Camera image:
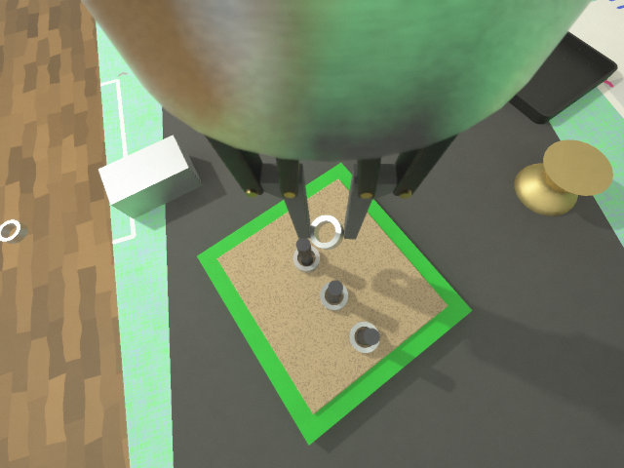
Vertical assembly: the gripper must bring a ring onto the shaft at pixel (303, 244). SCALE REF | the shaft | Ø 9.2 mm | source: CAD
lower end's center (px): (328,233)
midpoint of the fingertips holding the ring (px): (327,231)
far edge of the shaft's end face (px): (302,237)
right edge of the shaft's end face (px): (310,243)
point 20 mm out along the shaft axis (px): (300,233)
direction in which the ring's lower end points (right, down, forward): [0.38, 0.18, 0.91]
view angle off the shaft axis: 18°
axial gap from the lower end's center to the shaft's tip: 7 mm
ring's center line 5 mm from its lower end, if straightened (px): (328,231)
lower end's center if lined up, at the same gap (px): (302,240)
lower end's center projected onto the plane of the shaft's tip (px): (328,237)

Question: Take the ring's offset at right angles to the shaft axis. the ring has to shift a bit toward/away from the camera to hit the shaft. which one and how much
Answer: toward, 3 mm

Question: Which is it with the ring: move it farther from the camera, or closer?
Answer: Move it closer to the camera, 3 mm.

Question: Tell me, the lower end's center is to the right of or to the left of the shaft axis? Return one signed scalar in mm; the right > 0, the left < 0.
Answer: 16

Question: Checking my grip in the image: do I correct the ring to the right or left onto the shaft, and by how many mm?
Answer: Left, 16 mm

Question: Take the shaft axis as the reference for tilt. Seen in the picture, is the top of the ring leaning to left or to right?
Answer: left
